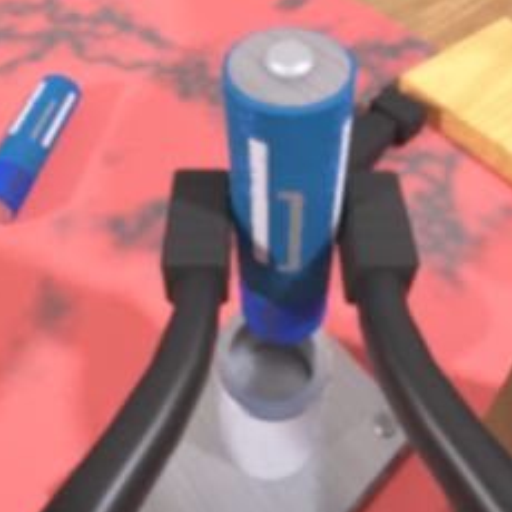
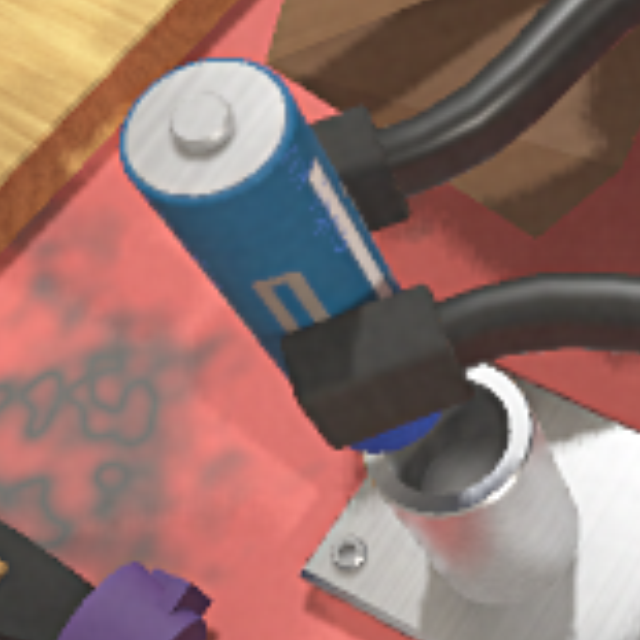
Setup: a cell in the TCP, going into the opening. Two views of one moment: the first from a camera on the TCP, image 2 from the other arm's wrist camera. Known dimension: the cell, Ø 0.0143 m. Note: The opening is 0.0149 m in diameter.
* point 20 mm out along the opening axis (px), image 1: x=275, y=294
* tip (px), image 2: x=385, y=394
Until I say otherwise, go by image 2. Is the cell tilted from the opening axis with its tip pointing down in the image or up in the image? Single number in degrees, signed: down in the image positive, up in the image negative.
-1
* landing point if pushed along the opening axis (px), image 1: x=281, y=330
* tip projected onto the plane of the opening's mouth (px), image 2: x=411, y=435
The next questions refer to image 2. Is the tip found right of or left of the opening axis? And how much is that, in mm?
left, 4 mm
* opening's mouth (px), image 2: x=447, y=435
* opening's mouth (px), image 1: x=272, y=353
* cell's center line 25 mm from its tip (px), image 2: x=309, y=282
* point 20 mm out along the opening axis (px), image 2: x=398, y=354
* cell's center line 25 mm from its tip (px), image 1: x=285, y=207
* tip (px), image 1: x=283, y=300
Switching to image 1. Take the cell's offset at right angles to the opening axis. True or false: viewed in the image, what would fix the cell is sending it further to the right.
False
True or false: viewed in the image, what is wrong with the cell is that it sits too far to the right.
True
